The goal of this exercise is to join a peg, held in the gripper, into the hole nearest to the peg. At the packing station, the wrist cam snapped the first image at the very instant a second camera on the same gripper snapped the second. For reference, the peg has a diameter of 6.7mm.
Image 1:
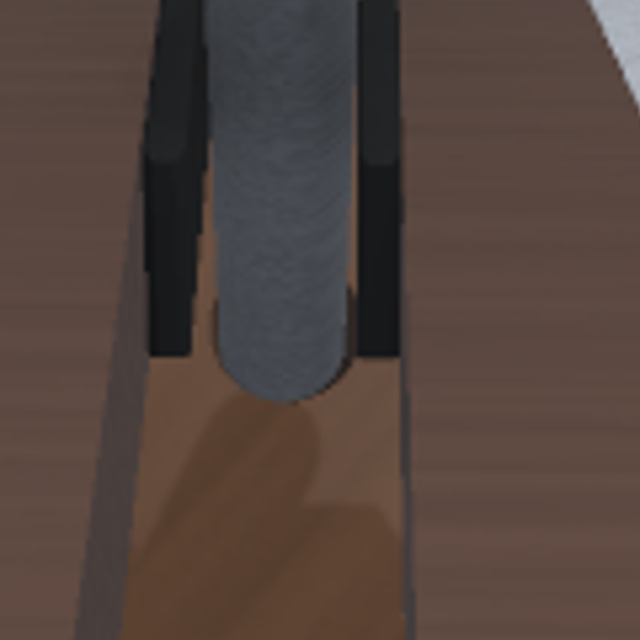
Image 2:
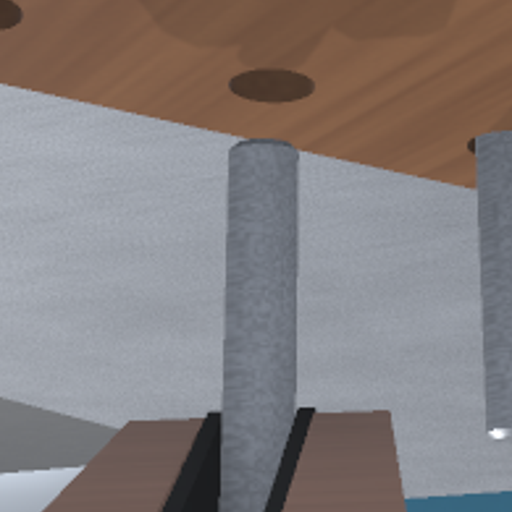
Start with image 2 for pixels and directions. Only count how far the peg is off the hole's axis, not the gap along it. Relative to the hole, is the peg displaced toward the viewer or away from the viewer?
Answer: Toward the viewer

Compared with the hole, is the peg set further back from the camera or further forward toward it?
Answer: Further forward

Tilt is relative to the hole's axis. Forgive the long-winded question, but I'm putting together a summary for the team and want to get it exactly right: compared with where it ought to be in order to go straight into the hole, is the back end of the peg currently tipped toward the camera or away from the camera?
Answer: Away

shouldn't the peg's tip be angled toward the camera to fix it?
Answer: no

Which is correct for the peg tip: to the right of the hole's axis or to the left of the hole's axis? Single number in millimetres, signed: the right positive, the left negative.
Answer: -0.7
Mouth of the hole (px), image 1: x=286, y=326
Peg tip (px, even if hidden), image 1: x=282, y=348
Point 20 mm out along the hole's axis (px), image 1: x=278, y=207
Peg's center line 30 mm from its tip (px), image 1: x=282, y=73
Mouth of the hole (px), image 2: x=272, y=86
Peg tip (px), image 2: x=263, y=144
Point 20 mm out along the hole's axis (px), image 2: x=268, y=278
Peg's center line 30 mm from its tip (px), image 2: x=258, y=465
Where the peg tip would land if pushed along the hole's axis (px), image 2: x=265, y=72
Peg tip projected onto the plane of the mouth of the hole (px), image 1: x=284, y=388

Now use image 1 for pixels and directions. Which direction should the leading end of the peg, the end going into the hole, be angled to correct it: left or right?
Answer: right
